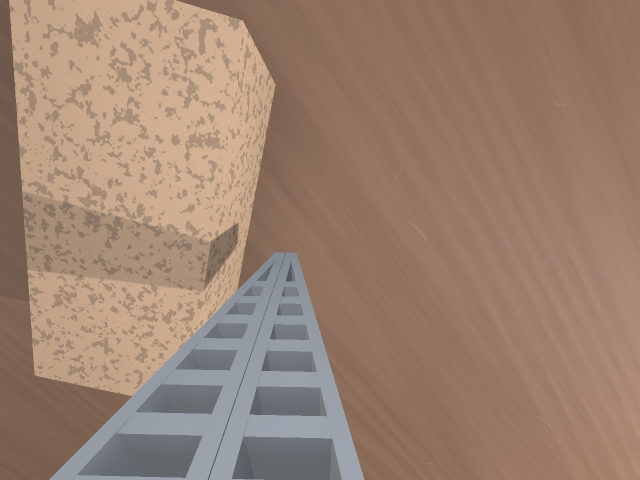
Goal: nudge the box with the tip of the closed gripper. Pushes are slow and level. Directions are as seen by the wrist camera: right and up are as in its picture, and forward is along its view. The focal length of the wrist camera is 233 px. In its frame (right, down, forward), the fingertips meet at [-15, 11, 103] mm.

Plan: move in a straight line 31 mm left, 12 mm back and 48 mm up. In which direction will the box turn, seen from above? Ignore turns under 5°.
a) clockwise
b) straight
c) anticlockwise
c

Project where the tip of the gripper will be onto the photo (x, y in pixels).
[201, 144]

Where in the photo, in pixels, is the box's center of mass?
[161, 221]

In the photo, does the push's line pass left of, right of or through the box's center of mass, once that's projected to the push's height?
Right of it

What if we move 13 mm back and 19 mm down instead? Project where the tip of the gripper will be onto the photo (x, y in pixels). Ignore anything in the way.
[281, 317]

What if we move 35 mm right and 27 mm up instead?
[365, 204]

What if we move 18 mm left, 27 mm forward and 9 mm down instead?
[260, 276]

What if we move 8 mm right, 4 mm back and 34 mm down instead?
[305, 346]
